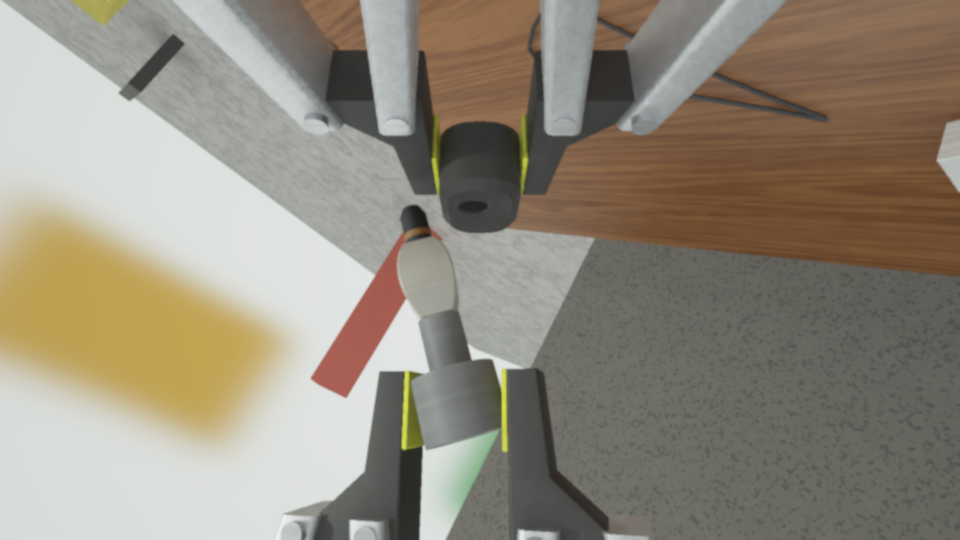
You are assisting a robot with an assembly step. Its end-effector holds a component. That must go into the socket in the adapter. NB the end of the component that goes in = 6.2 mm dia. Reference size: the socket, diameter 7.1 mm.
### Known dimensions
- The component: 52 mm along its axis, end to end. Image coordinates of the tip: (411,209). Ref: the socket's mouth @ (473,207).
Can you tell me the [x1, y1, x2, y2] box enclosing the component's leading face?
[402, 204, 420, 214]
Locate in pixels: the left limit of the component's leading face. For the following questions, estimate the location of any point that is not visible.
(402,211)
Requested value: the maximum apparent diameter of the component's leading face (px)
18 px
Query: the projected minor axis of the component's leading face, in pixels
9 px
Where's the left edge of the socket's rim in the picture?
(458,207)
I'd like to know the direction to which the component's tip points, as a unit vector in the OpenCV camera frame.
[-0.27, -0.90, 0.34]
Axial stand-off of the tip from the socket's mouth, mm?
0.7 mm
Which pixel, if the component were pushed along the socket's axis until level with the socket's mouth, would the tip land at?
(411,206)
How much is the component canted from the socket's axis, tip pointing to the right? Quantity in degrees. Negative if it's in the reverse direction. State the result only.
-15
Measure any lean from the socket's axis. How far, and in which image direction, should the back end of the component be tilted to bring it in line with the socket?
15° to the left
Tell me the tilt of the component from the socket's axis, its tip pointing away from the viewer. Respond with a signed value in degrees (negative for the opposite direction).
6
